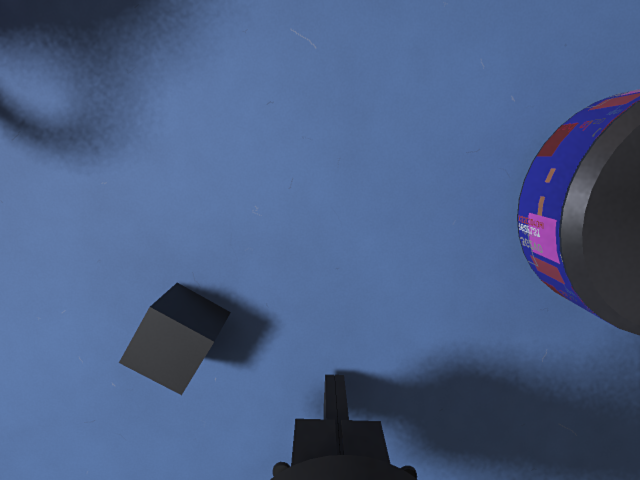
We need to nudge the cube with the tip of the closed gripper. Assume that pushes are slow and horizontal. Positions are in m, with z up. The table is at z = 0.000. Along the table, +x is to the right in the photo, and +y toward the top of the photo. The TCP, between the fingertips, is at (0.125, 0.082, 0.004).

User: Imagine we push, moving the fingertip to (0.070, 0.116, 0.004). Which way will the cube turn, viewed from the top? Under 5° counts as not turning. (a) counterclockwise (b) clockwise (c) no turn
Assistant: a
